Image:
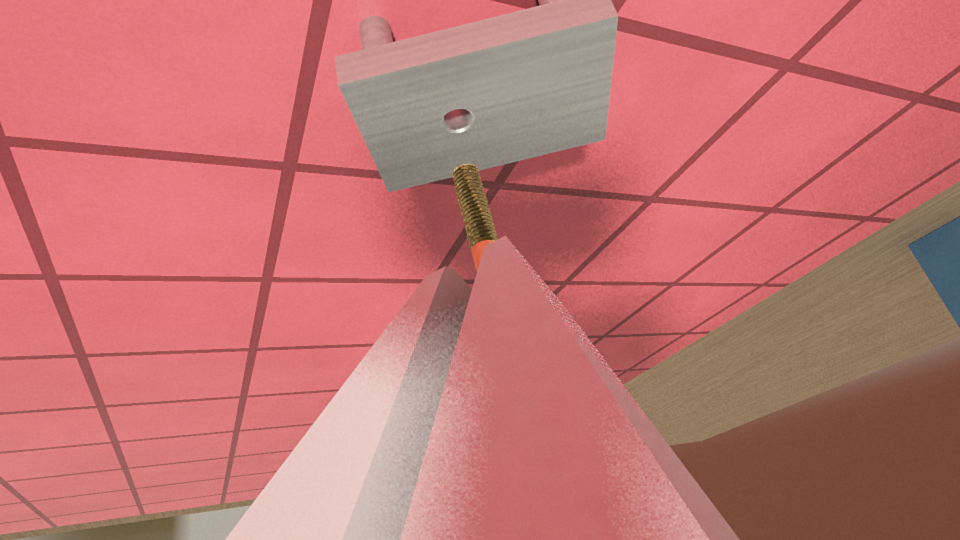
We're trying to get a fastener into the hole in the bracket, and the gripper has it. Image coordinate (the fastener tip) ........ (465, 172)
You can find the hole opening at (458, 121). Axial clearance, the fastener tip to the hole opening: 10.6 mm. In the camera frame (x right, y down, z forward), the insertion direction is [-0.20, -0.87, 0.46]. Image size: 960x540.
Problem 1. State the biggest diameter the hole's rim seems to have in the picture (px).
30

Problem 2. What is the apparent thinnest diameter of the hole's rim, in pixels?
20

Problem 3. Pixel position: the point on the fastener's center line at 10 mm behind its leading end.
(479, 227)

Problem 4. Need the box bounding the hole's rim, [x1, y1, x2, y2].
[443, 110, 472, 131]

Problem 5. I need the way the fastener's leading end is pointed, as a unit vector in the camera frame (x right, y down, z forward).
[-0.22, -0.84, 0.49]

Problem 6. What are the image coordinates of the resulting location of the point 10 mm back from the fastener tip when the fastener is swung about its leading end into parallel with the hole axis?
(478, 229)

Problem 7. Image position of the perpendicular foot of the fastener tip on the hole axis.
(471, 175)

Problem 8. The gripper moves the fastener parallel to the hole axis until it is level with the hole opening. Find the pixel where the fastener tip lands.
(452, 117)

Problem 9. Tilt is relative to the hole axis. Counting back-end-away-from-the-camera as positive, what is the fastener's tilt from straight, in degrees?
-2 degrees

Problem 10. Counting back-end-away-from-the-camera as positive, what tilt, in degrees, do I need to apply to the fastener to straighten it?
2 degrees

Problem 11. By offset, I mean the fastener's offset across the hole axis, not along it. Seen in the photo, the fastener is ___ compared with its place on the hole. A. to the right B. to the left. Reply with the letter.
B

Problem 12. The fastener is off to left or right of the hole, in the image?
Left

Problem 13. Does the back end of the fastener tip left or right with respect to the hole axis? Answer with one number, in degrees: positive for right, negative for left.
1

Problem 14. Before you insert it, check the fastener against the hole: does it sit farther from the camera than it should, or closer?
Closer

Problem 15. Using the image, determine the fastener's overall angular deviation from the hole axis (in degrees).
2
